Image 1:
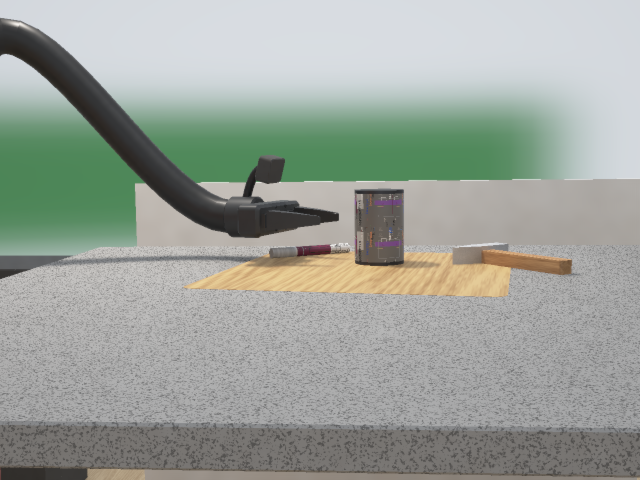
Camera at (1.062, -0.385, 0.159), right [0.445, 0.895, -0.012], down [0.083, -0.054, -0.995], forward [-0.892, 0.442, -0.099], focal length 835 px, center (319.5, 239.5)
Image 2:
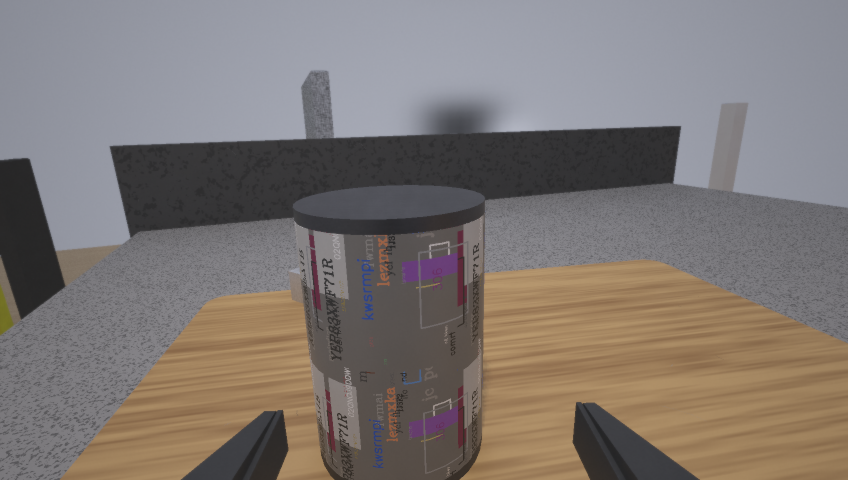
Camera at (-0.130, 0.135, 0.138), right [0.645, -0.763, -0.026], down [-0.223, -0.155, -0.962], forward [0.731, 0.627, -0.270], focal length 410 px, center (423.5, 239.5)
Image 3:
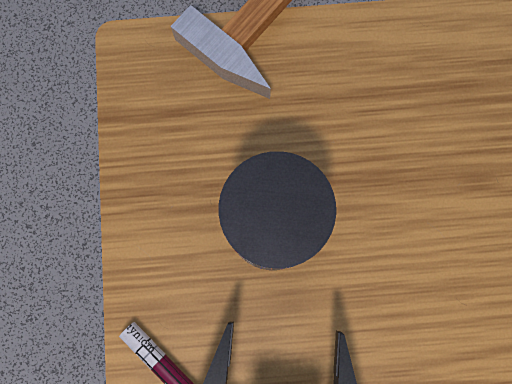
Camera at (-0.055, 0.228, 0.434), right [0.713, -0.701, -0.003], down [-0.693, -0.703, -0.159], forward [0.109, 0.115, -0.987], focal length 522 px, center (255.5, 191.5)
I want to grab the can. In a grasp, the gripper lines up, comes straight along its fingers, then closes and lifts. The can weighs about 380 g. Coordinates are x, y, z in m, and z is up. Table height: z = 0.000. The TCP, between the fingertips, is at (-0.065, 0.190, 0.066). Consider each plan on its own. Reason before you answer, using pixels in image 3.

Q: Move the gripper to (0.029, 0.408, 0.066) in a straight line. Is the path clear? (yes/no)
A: Path of the gripper's tip: (285, 326) to (168, 24)
Height above the table: 0.066 m to 0.066 m
After 0.054 m, a finger hits the can at (308, 257).
Answer: no

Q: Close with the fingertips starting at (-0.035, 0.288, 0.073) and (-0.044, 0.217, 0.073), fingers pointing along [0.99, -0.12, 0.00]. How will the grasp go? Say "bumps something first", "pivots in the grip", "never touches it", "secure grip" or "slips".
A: Open fingertips: (217, 195) and (279, 276)
Their height above the table: 0.073 m
Way in: clear.
The fingers overlap it by 0.014 m from their tips.
They meet a corner or a slope.
That's too steep for friction to hold.
Answer: slips
